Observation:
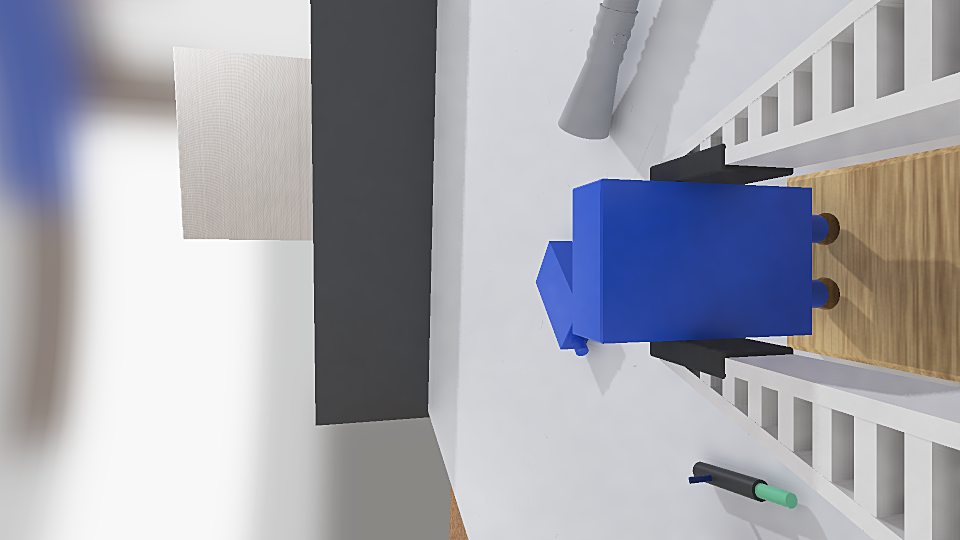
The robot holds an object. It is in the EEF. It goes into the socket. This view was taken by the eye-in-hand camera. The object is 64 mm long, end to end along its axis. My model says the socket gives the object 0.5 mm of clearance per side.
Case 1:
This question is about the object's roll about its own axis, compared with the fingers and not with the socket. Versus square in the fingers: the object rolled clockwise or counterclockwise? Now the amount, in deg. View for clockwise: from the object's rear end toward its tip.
0.0°
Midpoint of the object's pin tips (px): (817,261)
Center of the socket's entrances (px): (824,261)
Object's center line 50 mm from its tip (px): (642,261)
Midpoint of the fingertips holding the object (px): (679,261)
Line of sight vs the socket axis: 41.1°
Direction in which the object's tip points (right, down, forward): [0.97, 0.00, 0.23]
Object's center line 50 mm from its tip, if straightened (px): (642,261)
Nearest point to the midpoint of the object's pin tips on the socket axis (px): (817,261)
